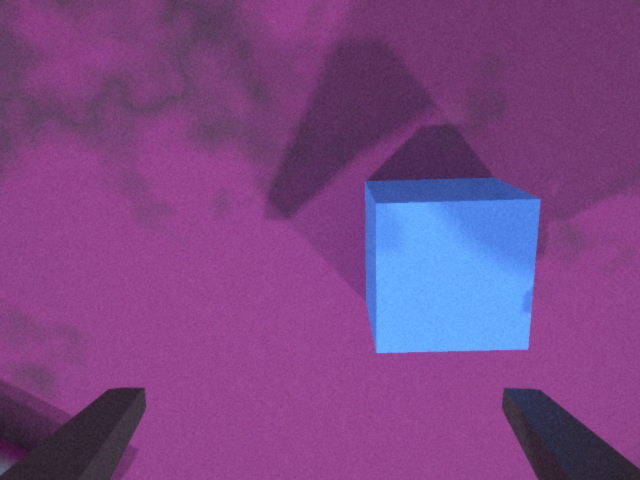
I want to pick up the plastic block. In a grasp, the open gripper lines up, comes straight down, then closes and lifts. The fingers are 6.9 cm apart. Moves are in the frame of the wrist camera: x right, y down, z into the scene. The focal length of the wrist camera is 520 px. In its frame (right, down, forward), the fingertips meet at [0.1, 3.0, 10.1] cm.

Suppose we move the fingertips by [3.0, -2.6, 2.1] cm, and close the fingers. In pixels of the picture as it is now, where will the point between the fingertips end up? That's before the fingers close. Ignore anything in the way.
[452, 259]

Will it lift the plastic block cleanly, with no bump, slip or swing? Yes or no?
Yes

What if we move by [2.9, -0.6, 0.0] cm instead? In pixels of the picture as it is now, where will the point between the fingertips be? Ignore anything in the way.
[476, 368]

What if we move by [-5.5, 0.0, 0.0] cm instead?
[40, 397]

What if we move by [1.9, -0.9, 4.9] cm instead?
[390, 312]
